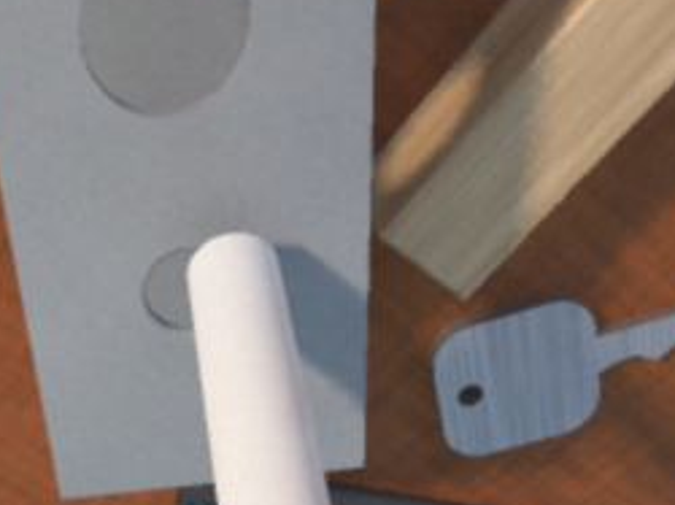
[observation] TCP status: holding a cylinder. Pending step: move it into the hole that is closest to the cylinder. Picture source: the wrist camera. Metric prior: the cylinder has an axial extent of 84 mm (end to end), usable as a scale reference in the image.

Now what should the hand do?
Swing the cylinder's back end 14° to the near side, pivoting on its leading end. Move the cylinder 5.0 mm left and 3.7 mm to the far side. Then slide it straight in.
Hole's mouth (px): (188, 292)
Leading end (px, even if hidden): (231, 263)
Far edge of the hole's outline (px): (195, 331)
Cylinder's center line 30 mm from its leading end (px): (269, 483)
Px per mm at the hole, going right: 9.3
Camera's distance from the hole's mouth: 12.1 cm
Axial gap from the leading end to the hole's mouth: 3.0 mm
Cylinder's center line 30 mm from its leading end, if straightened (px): (264, 416)
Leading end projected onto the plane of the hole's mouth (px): (228, 251)
